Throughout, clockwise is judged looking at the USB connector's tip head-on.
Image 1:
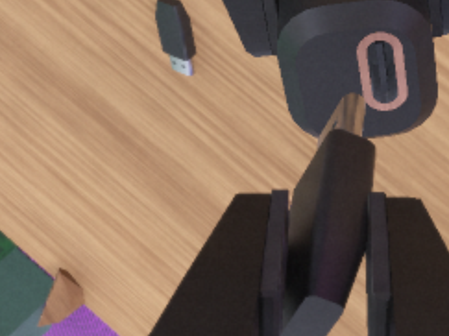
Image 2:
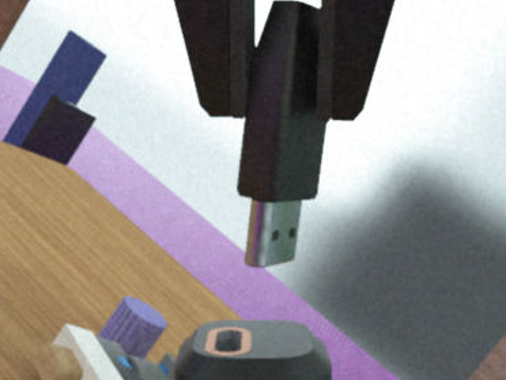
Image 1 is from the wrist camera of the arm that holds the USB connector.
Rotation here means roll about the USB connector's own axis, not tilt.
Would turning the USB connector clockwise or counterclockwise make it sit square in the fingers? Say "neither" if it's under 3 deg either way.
Clockwise
